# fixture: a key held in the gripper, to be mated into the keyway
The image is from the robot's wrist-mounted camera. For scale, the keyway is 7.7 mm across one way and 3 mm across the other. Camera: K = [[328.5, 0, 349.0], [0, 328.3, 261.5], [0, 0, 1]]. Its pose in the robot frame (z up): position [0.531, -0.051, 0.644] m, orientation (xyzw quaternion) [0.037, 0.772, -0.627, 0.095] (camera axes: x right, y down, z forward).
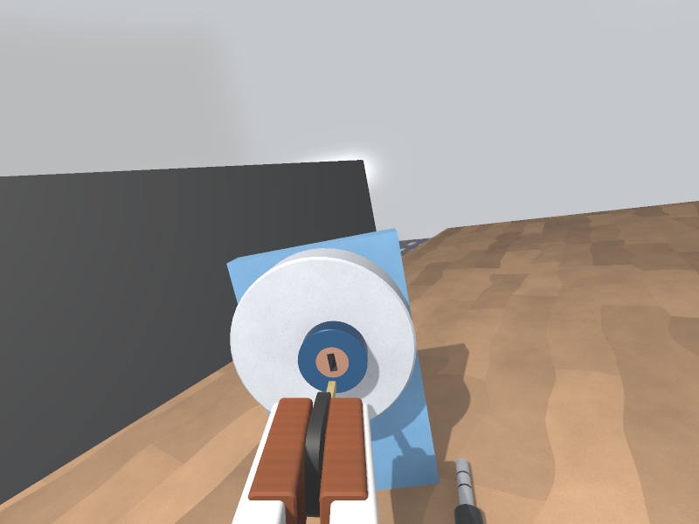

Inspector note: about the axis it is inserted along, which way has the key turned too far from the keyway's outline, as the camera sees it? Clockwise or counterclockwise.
clockwise
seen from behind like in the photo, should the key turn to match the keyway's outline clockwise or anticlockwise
anticlockwise
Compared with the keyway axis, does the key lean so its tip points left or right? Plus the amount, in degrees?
right, 0.5°
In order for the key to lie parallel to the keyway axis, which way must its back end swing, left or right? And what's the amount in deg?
right, 0.5°
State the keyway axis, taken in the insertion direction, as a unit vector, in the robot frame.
[0.00, -1.00, 0.00]
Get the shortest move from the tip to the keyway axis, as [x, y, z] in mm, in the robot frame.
[0.8, 0.0, 3.6]
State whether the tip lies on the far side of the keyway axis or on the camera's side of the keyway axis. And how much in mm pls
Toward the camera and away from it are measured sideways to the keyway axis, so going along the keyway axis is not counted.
far side, 3 mm
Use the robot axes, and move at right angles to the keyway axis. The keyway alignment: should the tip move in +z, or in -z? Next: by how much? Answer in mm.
+z, 4 mm
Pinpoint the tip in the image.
(333, 385)
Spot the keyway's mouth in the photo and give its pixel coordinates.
(332, 362)
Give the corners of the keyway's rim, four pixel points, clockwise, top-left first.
(326, 354), (333, 353), (337, 370), (330, 371)
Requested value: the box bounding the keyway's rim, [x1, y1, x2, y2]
[326, 353, 337, 371]
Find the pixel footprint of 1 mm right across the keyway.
2.5
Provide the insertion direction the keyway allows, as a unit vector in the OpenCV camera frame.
[0.06, -0.21, 0.98]
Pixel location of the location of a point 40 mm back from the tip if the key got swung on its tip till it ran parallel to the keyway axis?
(315, 478)
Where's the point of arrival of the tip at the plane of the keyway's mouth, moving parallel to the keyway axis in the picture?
(336, 370)
